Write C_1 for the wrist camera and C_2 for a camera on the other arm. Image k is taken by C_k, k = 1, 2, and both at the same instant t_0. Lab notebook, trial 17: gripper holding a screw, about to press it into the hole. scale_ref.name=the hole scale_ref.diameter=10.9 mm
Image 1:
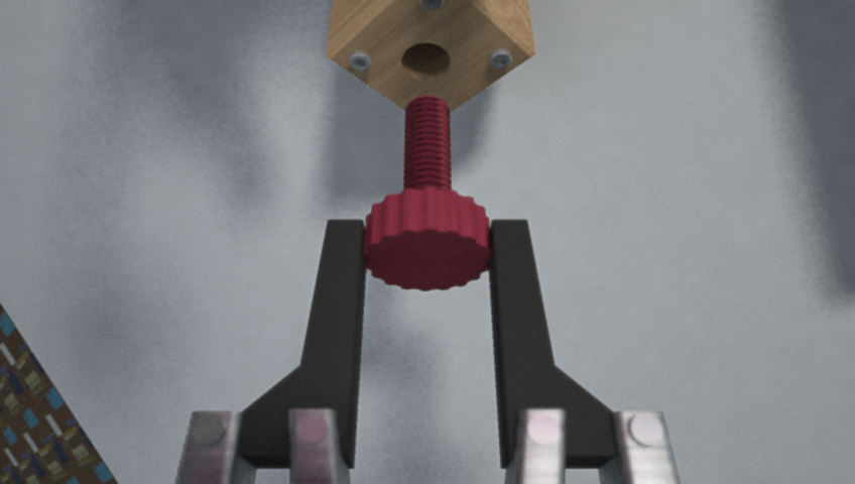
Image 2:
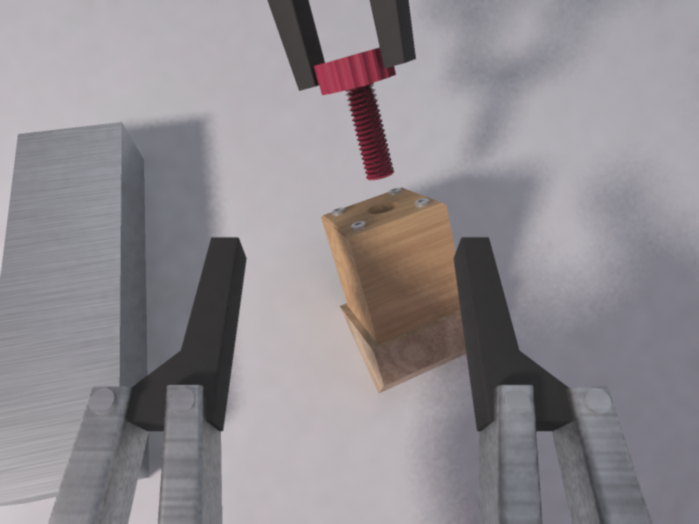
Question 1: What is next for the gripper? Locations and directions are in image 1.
Move the screw 5 mm closer to the camera. Then push it straight in.
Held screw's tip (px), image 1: (427, 110)
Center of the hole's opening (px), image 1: (425, 62)
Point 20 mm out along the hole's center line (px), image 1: (425, 130)
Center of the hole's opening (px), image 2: (382, 207)
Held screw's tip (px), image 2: (380, 175)
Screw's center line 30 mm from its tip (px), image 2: (358, 84)
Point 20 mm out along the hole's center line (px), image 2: (368, 149)
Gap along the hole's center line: 10 mm
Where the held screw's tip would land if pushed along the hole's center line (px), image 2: (387, 202)
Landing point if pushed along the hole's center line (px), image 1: (427, 78)
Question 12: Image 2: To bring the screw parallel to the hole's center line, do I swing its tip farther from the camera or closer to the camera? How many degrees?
0°
